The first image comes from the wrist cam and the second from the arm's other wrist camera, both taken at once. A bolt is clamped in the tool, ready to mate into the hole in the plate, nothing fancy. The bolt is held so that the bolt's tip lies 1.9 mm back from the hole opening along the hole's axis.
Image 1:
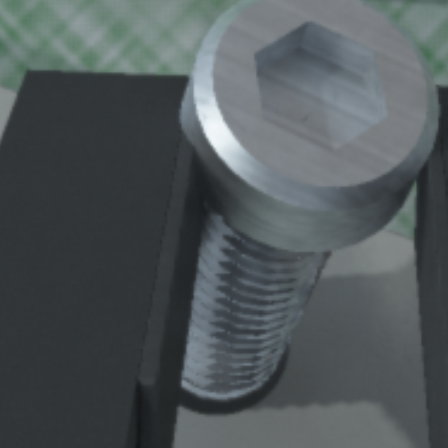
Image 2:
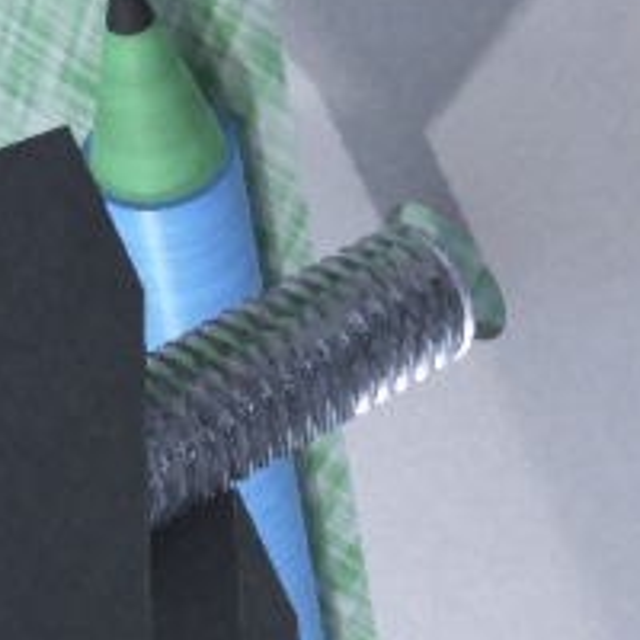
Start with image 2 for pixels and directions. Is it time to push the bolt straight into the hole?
No. Swing the bolt's rear end 9° toward the bottom of the picture and 6° away from the viewer, pivoting on its tip. Then guide it straight in.
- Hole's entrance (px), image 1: (217, 344)
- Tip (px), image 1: (216, 336)
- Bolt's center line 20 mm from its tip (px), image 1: (268, 212)
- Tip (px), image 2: (426, 289)
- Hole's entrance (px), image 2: (444, 272)
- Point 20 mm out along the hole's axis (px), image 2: (217, 456)
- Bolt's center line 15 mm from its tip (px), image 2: (244, 389)
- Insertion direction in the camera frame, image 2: [0.74, -0.57, 0.36]
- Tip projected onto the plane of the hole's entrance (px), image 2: (447, 273)
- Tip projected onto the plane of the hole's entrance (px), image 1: (217, 347)
